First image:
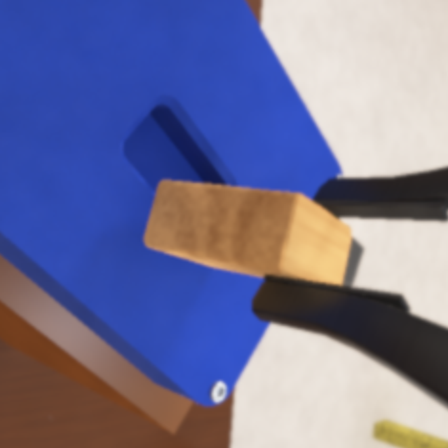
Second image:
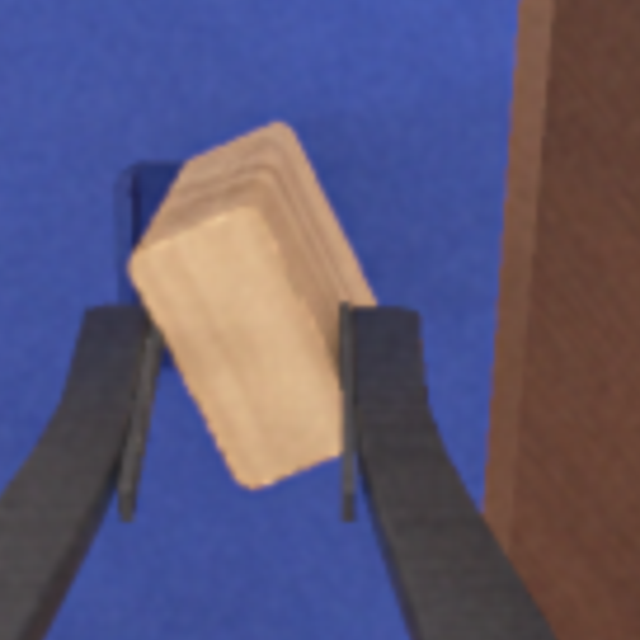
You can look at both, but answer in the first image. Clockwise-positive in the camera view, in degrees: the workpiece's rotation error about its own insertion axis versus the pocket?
-27°
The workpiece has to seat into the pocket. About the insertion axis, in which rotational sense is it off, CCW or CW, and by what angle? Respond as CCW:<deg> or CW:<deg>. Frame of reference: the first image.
CCW:27
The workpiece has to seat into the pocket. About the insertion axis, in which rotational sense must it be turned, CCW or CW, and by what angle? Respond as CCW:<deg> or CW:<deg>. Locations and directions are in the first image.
CW:27
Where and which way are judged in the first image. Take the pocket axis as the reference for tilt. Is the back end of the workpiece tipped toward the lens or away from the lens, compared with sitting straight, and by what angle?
Away from the lens, 11°
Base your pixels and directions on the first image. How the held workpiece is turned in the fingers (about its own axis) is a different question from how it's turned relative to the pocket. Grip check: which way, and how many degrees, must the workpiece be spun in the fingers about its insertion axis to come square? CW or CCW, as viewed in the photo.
CW 26°
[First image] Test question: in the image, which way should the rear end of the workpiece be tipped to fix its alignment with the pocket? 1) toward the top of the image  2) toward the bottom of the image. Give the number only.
1
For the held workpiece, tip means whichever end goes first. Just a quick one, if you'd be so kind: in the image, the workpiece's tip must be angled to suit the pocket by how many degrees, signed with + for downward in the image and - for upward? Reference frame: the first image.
+5°
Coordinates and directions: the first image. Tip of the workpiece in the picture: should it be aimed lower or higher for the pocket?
lower
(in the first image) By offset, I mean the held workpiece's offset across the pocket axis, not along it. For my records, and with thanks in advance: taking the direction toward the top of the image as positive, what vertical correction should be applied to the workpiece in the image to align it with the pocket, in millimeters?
+14.0 mm
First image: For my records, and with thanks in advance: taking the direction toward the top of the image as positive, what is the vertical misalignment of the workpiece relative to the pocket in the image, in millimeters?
-14.0 mm
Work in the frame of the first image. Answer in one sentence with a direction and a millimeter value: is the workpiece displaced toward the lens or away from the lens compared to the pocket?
It is displaced 1.6 mm toward the lens.
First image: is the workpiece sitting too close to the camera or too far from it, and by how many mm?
too close to the camera, 1.6 mm
